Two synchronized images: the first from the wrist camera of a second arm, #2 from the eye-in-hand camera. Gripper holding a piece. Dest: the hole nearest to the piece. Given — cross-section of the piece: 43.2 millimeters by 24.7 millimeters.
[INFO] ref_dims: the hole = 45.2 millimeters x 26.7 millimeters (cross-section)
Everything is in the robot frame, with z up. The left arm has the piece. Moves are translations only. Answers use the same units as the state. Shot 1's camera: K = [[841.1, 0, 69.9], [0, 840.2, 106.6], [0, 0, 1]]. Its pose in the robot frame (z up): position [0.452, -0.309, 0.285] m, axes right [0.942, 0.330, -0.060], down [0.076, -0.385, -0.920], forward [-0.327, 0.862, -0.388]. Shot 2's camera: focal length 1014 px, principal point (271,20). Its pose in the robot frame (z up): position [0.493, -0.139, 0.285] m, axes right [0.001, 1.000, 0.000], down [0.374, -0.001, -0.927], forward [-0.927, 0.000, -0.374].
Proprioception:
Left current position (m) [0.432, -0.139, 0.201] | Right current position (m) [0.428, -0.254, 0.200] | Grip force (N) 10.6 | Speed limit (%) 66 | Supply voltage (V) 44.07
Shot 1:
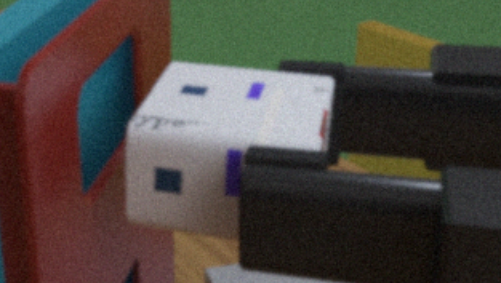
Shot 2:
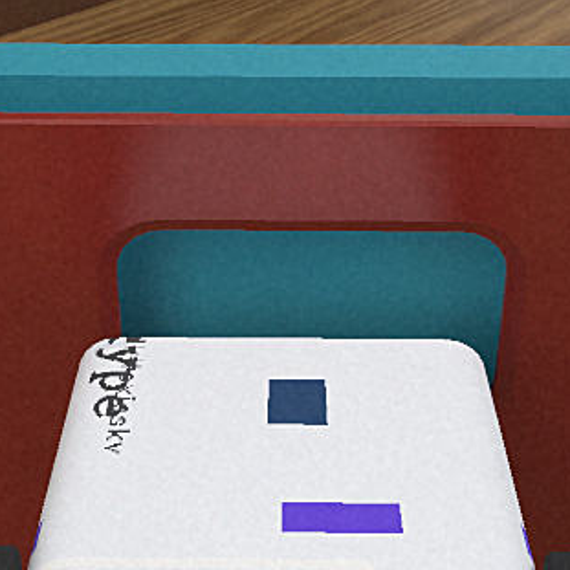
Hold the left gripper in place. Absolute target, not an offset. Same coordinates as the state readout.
[0.432, -0.139, 0.201]
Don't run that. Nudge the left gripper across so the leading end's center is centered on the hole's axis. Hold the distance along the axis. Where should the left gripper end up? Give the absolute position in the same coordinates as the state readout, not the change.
[0.432, -0.136, 0.206]
